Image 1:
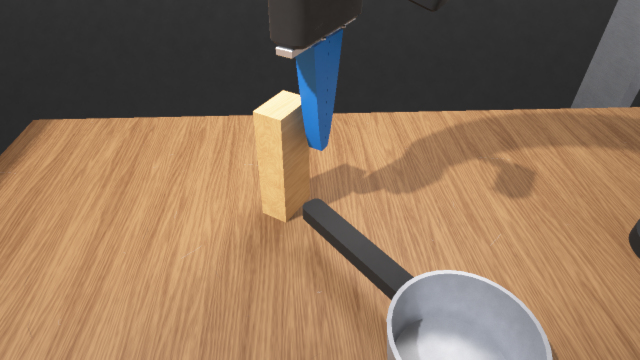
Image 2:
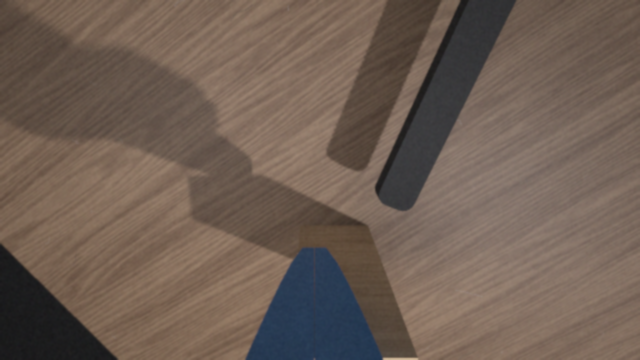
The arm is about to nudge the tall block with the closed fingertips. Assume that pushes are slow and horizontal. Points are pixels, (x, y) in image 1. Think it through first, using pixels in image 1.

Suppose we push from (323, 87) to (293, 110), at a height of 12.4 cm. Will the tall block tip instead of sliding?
Center of mass: (284, 159)
The push is 12.4 cm up, and the edge of the base is 2.6 cm past the center of mass.
Tipping takes table friction over about 0.2, and most tables have more.
Answer: Yes
